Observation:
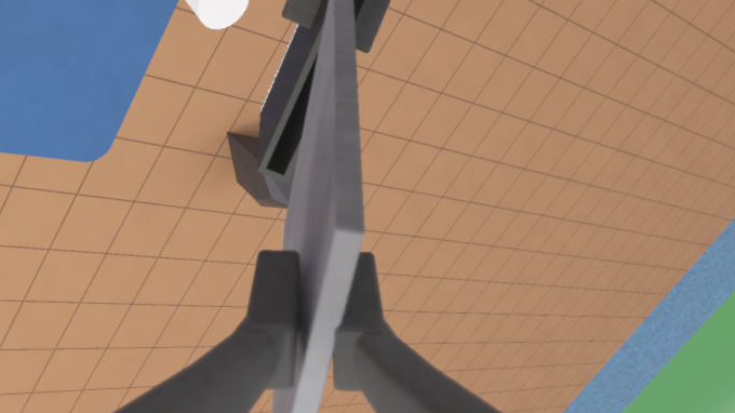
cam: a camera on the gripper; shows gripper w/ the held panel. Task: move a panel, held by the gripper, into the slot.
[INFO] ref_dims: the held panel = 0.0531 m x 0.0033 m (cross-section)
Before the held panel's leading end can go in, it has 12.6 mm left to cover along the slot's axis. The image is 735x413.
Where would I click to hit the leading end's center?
[315, 111]
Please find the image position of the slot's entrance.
[327, 57]
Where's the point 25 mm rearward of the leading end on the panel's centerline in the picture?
[313, 180]
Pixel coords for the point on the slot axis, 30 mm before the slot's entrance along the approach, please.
[334, 114]
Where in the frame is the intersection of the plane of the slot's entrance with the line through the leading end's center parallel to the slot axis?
[313, 87]
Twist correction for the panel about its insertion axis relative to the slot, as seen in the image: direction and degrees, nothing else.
clockwise 13°
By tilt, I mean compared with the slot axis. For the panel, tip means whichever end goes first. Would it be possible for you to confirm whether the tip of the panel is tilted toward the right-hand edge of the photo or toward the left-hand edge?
It is tilted toward the right-hand edge.
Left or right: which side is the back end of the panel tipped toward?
Left
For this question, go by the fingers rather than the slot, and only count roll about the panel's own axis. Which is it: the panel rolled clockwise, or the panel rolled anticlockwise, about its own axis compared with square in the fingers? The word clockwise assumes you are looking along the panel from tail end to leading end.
Clockwise
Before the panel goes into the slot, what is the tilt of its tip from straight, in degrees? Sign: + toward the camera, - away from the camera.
+6°
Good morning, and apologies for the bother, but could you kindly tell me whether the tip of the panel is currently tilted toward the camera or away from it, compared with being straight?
Toward
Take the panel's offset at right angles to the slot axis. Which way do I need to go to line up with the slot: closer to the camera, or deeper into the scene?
Closer to the camera.
